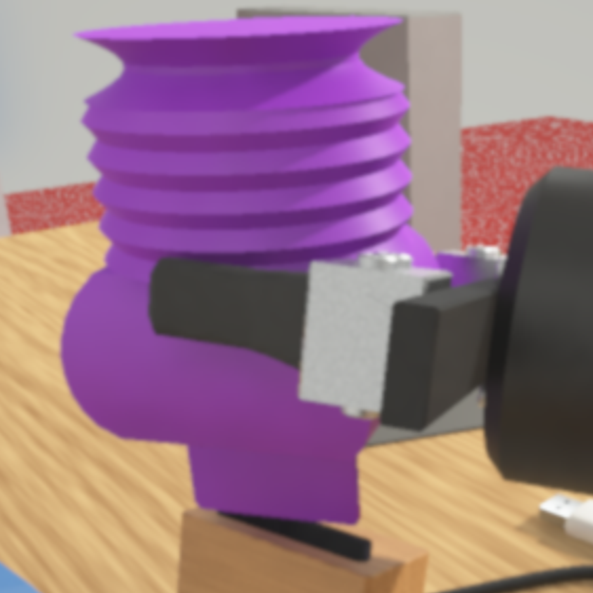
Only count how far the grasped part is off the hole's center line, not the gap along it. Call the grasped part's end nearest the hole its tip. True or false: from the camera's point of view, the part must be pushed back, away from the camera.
False
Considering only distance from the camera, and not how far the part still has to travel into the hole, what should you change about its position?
Move it closer to the camera
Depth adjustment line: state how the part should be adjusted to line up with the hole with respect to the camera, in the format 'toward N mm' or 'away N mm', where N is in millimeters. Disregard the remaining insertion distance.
toward 2 mm
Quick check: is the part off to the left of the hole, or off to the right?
It's off to the left.
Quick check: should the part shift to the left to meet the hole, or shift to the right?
It should shift to the right.
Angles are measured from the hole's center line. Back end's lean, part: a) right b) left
b
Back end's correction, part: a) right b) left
a
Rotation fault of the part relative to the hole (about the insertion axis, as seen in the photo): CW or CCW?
CCW
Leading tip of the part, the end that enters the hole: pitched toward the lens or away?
Away
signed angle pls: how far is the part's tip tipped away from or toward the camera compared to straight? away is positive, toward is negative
+11.6°
